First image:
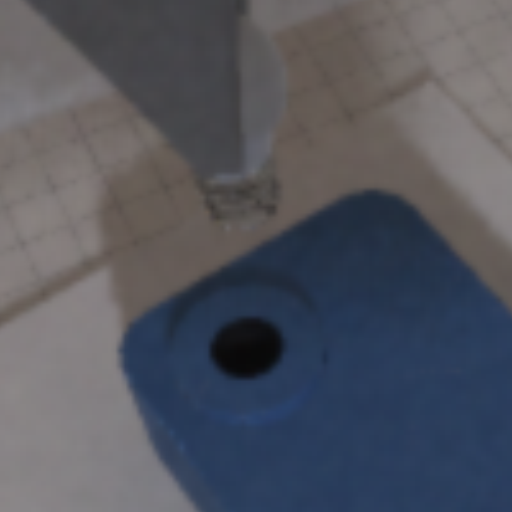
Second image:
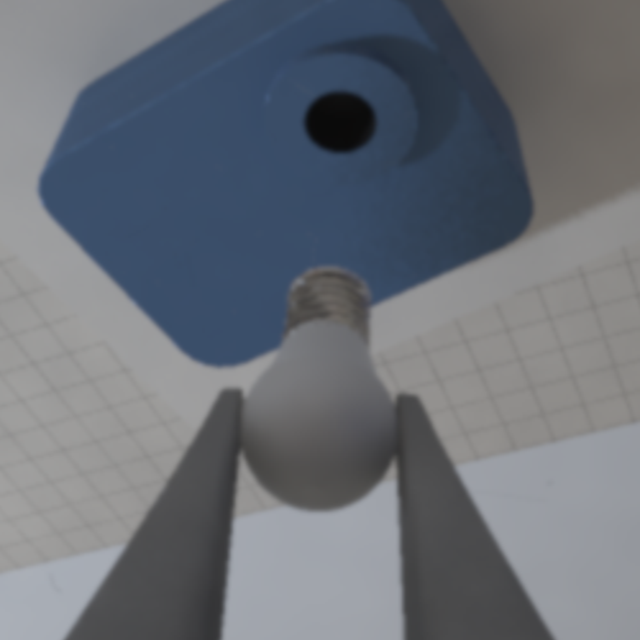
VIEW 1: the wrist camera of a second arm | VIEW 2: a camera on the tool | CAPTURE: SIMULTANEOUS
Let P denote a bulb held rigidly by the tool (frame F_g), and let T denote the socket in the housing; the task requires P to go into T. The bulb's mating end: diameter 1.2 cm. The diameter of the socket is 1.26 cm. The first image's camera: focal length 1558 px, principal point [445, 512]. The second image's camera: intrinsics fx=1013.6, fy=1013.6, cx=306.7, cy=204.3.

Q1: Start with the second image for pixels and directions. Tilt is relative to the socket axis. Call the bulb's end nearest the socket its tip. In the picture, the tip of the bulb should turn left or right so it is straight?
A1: left
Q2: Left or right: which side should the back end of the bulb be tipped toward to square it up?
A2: Right
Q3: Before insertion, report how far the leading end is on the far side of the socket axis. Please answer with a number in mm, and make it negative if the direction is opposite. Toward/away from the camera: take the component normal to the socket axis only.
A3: 4.9
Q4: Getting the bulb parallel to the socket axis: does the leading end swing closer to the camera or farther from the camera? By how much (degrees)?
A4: 0 deg
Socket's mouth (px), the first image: [247, 347]
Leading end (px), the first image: [241, 199]
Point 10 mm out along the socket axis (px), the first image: [238, 313]
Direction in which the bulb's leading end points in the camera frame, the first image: [0.03, 0.44, 0.90]
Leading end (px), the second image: [330, 296]
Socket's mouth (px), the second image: [340, 122]
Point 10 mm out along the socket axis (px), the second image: [339, 154]
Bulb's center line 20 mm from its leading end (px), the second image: [321, 401]
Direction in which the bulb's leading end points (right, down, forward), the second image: [0.08, -0.59, 0.81]
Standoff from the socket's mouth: 39.4 mm
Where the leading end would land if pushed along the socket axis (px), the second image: [336, 147]
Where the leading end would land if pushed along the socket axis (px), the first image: [276, 348]
